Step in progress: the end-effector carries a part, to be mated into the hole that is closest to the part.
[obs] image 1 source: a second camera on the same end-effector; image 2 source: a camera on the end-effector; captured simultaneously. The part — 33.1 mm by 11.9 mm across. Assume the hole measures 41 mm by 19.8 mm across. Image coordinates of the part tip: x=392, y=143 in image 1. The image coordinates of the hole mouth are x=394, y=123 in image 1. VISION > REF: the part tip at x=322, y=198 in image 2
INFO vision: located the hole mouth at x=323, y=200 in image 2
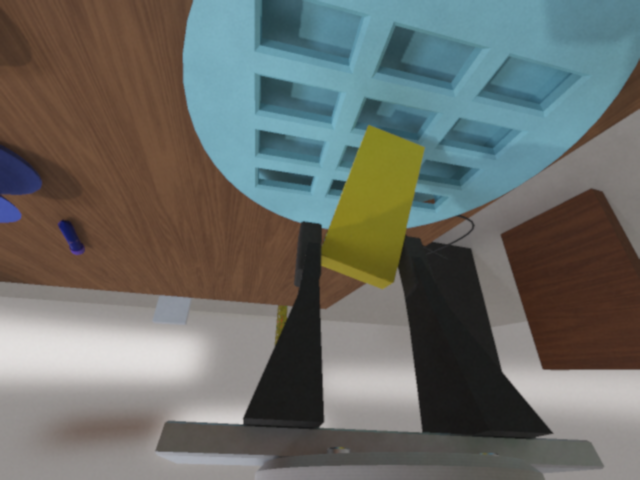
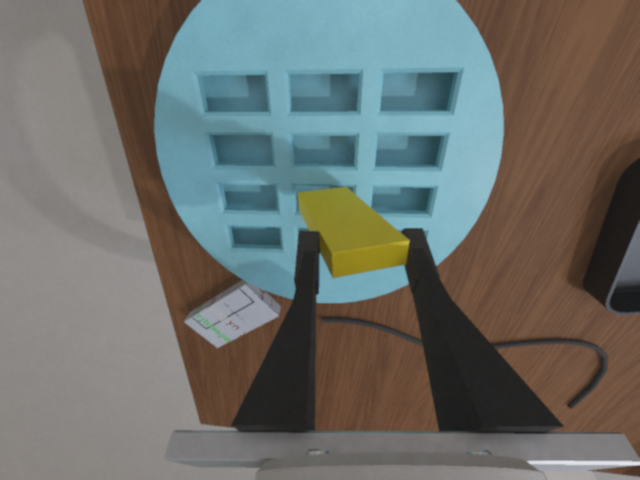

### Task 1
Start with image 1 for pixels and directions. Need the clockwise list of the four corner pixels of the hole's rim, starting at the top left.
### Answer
x=366, y=100, x=438, y=115, x=418, y=142, x=354, y=130
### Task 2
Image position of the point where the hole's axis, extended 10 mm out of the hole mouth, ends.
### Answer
x=396, y=136
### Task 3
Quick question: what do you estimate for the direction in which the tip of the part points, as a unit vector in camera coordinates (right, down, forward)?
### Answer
[0.33, -0.84, 0.43]
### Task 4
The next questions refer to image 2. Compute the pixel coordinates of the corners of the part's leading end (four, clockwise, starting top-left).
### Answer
x=298, y=193, x=345, y=187, x=345, y=202, x=299, y=208
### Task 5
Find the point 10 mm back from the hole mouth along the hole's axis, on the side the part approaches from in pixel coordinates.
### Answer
x=322, y=205
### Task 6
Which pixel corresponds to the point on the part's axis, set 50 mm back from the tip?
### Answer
x=346, y=228
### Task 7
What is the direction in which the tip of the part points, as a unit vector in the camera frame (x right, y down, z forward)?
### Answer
[-0.24, -0.44, 0.87]
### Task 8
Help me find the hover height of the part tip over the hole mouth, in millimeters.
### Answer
9.5 mm
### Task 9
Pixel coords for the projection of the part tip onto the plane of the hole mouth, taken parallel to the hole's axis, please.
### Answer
x=323, y=193
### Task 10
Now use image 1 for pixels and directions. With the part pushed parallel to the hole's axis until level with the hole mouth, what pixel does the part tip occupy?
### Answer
x=390, y=131
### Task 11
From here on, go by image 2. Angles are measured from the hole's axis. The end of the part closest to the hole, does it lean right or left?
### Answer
It leans left.
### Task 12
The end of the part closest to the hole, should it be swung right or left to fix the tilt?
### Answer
It should be swung right.
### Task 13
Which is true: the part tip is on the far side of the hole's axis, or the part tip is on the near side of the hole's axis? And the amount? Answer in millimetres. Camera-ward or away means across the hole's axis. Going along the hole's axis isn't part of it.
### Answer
Near side, 5.4 mm
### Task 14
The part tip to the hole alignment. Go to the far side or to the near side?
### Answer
Far side
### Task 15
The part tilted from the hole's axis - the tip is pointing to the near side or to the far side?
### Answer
Far side
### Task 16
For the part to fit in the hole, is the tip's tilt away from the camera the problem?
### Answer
Yes
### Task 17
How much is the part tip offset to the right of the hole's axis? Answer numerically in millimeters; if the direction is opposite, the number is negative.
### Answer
-1.0
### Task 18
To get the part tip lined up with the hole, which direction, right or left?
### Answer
Right
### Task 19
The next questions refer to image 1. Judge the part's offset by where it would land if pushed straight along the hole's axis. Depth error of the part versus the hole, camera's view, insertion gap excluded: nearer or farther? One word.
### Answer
farther
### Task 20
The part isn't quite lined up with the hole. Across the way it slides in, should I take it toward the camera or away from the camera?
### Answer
toward
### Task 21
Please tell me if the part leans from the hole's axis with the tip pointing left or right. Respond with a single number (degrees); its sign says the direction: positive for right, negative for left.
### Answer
+16.6
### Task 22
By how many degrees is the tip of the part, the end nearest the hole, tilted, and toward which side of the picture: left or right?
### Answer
16.6° to the right
